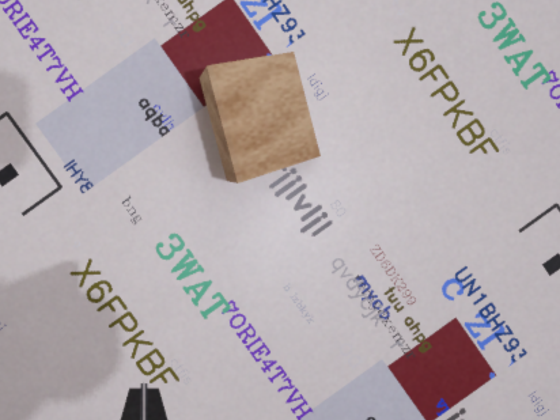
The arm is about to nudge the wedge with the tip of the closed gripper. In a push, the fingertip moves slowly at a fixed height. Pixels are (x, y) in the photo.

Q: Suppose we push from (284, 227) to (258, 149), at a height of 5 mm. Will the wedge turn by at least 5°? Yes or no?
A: No

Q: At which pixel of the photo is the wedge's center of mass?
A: (251, 118)

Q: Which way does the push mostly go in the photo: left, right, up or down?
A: up
